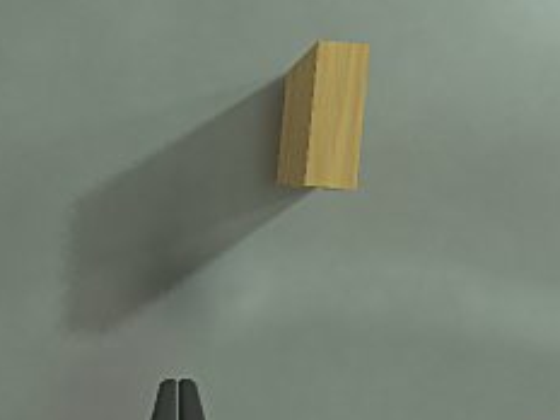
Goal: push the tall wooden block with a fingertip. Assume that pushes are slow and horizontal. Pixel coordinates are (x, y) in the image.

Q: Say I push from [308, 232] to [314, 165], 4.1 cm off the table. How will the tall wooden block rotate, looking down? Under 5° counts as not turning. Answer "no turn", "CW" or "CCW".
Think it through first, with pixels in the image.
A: In the image, it goes mostly up.
The center of mass is at [317, 124].
The push's line passes through the center of mass.
Pushing up, through the center of mass, slides it with almost no turn.
Answer: no turn
